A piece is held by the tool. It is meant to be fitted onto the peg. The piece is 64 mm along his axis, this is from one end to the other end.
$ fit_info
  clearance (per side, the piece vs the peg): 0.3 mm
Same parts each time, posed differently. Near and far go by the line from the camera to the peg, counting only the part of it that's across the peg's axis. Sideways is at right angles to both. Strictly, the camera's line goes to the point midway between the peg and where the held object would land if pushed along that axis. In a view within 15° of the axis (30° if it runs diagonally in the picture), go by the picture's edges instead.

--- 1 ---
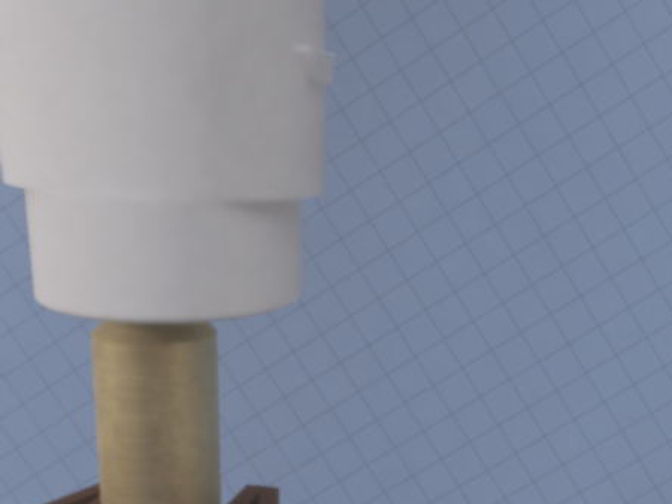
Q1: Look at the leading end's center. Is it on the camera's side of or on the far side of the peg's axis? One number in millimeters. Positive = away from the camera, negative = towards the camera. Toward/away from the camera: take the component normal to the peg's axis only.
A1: -0.7

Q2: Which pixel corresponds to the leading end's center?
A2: [174, 293]

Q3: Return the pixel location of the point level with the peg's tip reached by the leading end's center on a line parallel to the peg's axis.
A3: [175, 316]

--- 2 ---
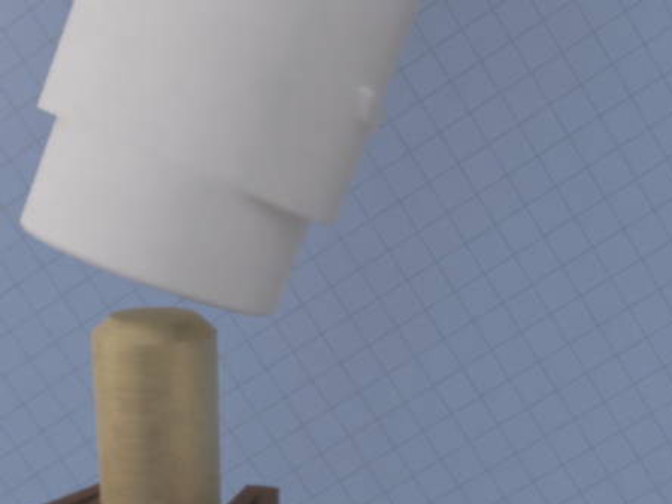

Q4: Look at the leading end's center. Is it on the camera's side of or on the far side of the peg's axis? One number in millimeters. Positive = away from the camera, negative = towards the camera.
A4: +0.2

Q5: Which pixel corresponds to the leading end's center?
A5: [154, 270]

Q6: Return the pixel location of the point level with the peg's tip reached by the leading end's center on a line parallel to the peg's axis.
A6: [156, 314]

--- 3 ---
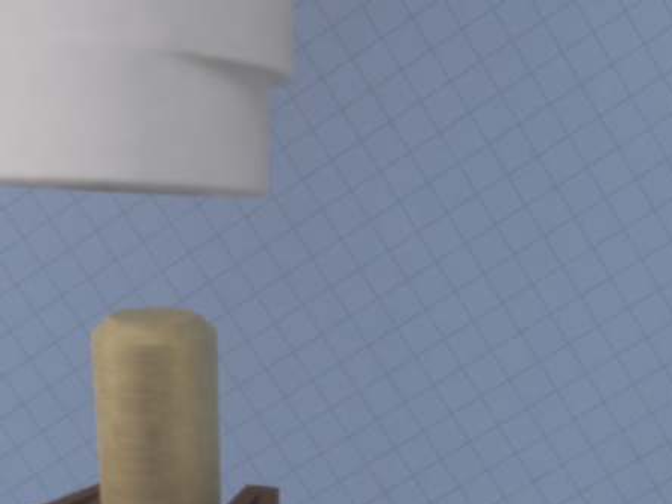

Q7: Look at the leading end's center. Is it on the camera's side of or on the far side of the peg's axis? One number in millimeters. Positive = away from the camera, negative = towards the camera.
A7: -2.9

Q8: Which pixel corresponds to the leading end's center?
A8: [132, 190]

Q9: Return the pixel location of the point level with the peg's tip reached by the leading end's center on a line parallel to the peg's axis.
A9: [138, 322]

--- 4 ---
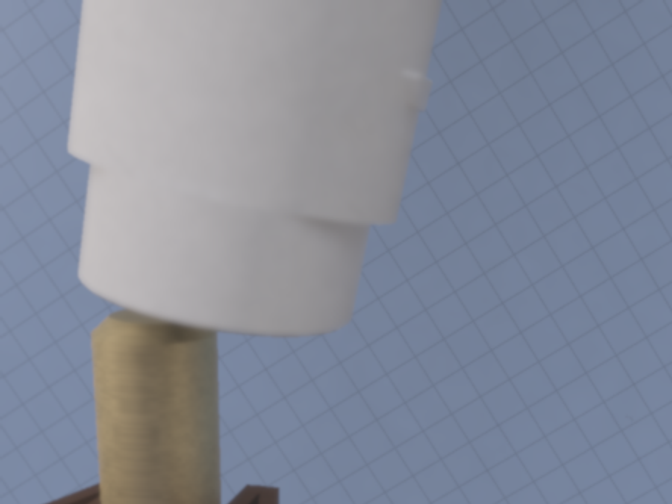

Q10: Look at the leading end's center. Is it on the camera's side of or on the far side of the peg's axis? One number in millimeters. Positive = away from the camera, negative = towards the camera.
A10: -5.6

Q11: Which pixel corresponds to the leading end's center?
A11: [221, 295]

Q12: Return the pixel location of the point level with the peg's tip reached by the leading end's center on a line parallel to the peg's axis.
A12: [221, 327]

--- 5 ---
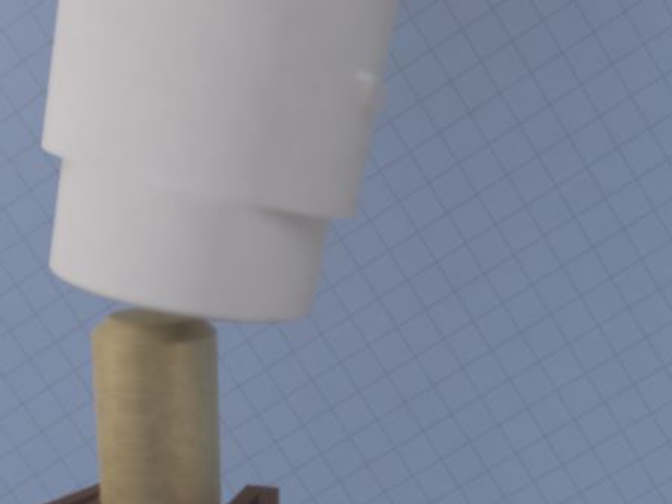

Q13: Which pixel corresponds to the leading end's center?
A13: [187, 287]

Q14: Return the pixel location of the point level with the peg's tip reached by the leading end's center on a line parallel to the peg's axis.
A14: [188, 316]

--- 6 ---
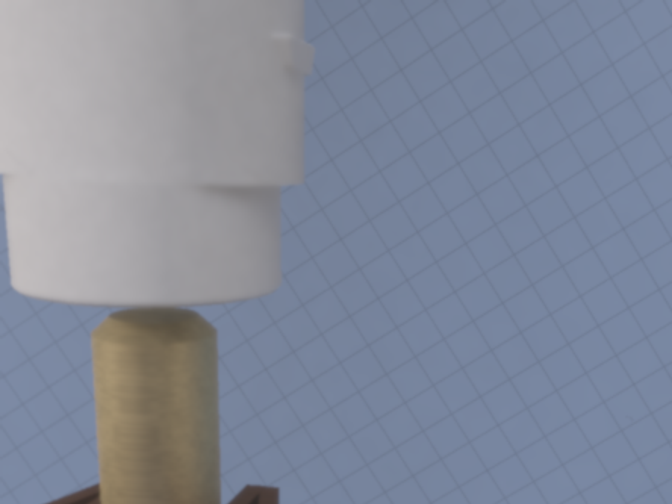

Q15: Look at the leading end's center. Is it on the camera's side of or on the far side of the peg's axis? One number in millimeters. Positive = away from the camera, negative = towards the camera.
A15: 0.0

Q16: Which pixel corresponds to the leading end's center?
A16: [153, 284]

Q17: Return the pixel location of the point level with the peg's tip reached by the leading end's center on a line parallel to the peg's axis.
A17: [154, 314]

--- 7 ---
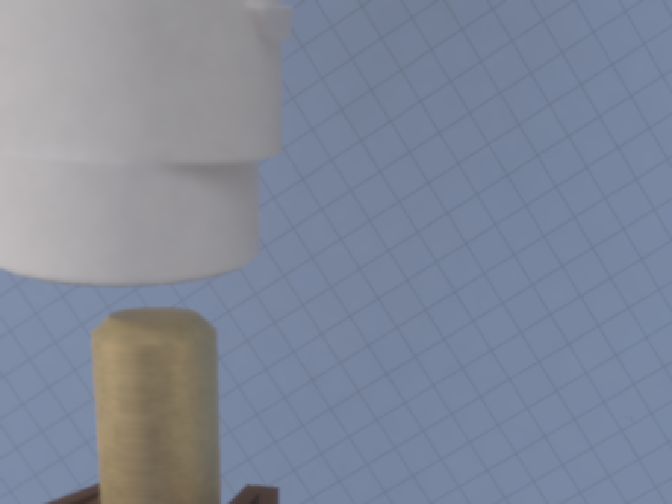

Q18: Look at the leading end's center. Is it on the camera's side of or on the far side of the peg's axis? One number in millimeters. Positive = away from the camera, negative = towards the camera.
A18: +0.7

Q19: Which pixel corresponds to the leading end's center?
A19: [129, 250]

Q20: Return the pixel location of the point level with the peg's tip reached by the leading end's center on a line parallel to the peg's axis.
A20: [132, 313]

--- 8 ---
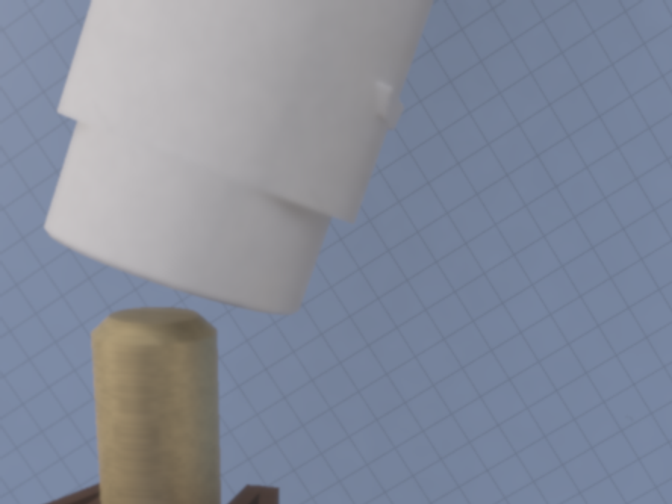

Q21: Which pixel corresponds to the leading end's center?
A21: [177, 271]

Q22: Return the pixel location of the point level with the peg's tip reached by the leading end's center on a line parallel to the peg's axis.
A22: [179, 315]
